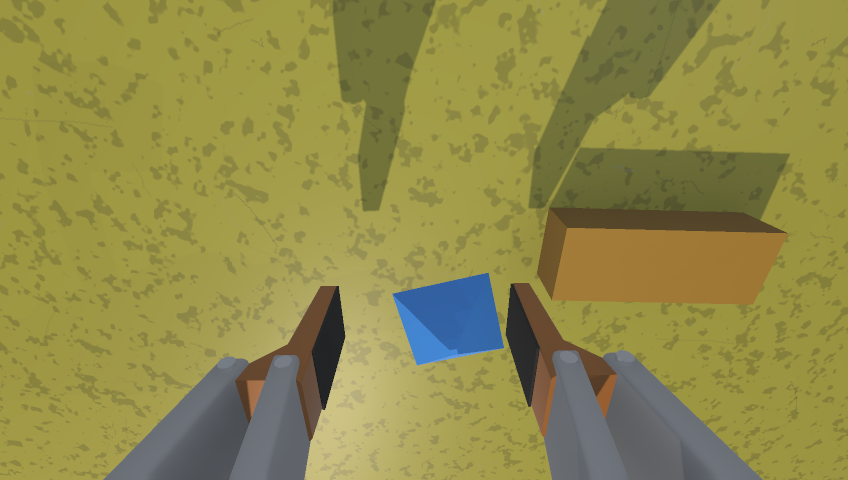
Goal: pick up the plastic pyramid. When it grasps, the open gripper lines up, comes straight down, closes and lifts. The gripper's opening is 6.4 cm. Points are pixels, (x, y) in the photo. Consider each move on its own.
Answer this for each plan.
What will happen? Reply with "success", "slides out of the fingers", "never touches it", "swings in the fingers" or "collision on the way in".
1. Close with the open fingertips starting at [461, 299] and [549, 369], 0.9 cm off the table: collision on the way in
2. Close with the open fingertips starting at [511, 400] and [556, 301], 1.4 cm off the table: collision on the way in
